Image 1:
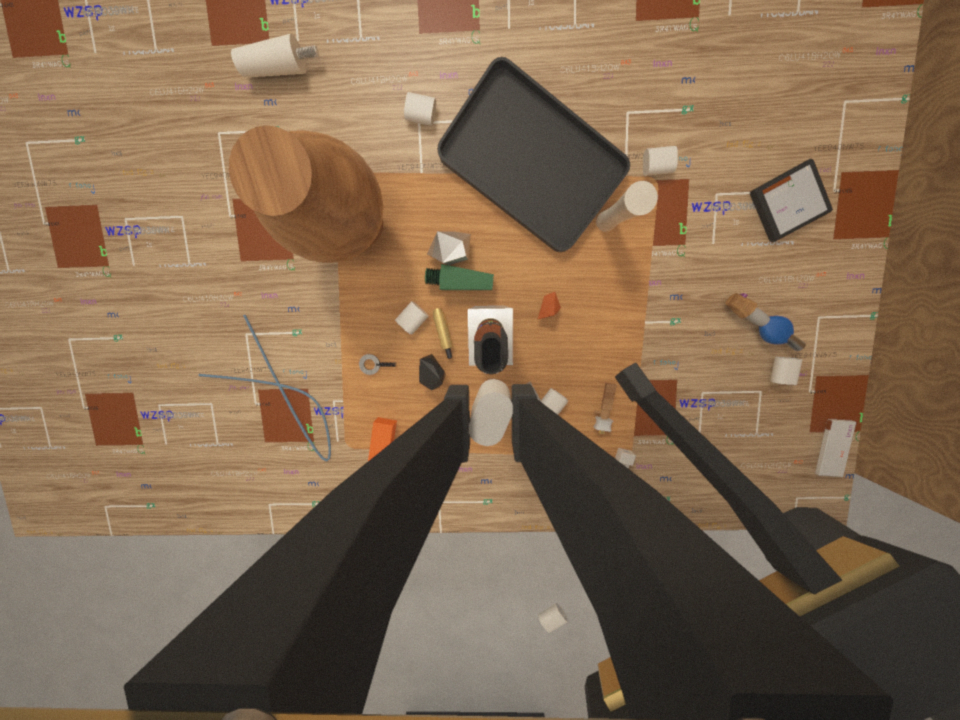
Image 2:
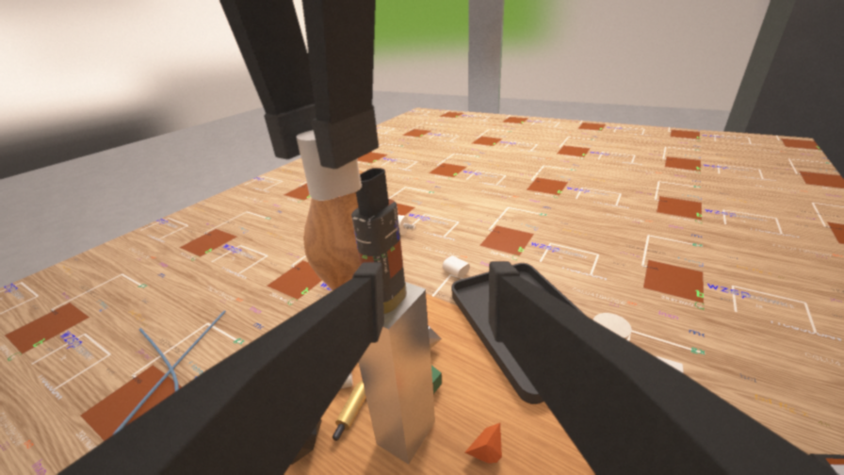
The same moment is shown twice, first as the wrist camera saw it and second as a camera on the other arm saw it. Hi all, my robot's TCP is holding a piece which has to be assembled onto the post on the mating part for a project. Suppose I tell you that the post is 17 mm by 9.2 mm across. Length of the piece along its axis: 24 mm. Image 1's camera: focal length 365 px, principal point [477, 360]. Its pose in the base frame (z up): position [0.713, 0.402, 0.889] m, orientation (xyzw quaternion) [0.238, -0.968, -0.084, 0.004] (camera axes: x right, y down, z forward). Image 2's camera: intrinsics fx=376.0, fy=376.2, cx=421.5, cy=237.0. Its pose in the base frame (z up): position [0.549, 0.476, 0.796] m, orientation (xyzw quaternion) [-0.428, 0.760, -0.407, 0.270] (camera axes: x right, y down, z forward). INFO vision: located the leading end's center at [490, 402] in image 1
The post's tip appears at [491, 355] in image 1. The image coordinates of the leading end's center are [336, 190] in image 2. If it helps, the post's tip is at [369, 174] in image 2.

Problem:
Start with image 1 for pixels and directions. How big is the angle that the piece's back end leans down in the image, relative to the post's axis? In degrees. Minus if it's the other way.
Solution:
-1
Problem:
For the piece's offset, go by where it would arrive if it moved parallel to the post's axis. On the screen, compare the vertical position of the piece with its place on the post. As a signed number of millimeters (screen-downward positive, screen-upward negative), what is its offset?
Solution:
+21 mm
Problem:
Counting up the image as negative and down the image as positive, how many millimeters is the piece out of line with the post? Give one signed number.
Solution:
+21 mm
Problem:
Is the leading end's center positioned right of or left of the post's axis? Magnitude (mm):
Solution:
0 mm
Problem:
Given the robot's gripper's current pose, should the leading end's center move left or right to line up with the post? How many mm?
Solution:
0 mm
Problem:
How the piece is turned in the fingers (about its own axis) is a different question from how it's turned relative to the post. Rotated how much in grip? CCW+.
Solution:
-23°
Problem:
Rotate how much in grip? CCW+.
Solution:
+23°
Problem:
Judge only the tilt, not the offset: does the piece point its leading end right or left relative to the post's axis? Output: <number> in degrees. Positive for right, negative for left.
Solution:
0
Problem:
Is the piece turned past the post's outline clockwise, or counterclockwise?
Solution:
clockwise
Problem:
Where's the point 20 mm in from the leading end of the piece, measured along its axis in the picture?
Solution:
[490, 416]
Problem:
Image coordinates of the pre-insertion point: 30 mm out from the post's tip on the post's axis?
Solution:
[491, 367]
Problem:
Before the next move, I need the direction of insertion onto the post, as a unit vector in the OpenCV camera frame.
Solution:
[0.03, -0.16, 0.99]
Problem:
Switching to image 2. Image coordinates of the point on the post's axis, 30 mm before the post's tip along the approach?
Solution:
[359, 105]
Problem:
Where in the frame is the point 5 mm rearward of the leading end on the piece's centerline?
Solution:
[334, 179]
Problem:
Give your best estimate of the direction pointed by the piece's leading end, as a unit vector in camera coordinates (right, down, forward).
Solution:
[0.05, 0.86, 0.51]
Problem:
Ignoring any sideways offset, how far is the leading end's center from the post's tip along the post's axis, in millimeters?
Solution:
1 mm
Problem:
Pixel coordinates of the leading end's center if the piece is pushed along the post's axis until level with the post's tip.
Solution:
[336, 192]
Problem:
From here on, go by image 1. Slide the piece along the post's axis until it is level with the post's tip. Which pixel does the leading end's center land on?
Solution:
[490, 402]
